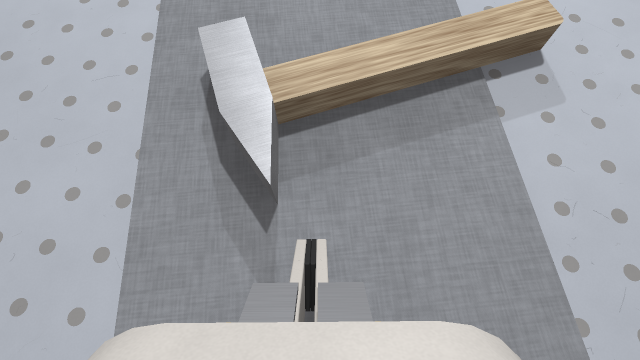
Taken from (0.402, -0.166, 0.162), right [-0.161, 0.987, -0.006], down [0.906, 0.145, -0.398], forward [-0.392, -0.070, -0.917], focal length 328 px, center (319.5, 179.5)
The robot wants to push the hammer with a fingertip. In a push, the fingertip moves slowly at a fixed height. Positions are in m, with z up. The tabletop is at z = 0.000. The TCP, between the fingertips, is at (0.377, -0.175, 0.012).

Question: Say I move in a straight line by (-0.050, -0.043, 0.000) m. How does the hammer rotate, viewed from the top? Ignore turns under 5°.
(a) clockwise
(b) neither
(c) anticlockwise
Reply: a

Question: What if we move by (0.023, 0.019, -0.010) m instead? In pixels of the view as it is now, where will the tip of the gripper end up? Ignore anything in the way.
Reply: (345, 321)
